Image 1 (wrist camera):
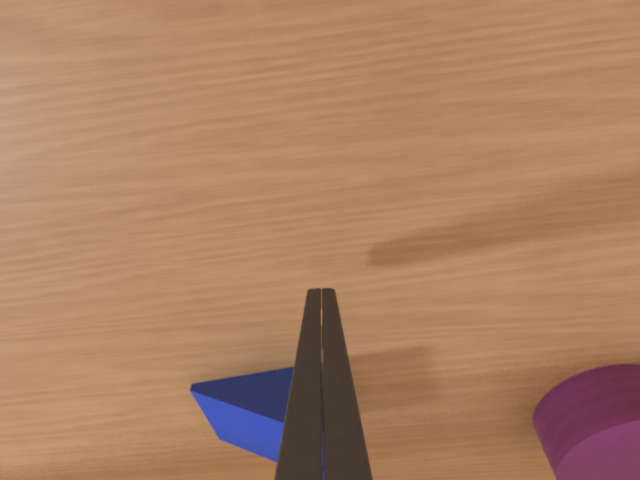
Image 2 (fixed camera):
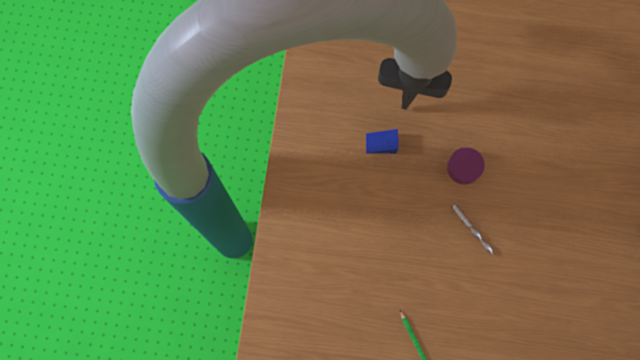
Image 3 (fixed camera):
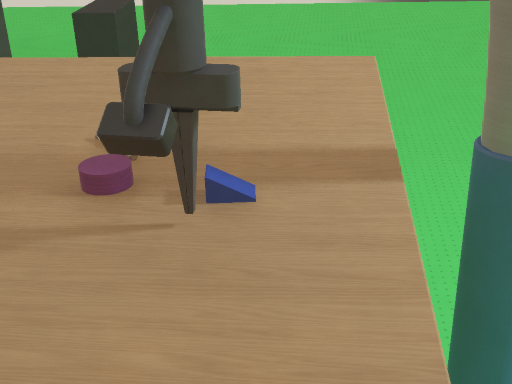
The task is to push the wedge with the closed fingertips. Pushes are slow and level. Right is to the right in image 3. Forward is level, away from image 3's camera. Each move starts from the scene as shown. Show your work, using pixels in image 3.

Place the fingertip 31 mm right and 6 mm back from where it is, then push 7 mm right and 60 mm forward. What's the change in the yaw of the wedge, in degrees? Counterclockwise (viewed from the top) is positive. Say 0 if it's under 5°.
Center of mass: [224, 187]
Path: [224, 214] to [233, 186]
Looking along the push, its line passes 10 mm right of the center of mass.
Pushing on the right turns it counterclockwise.
Answer: 24

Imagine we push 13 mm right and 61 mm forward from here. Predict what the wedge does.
Center of mass: [224, 187]
Path: [190, 212] to [208, 183]
Looking along the push, its line passes 16 mm left of the center of mass.
Pushing on the left turns it clockwise.
Answer: It slides, and turns clockwise by about 35° (seen from above).

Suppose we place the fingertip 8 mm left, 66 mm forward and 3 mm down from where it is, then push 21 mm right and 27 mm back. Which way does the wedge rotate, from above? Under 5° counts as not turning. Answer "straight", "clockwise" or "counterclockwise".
Center of mass: [224, 187]
Path: [188, 184] to [207, 195]
Looking along the push, its line passes 23 mm right of the center of mass.
Pushing on the right turns it counterclockwise.
Answer: counterclockwise
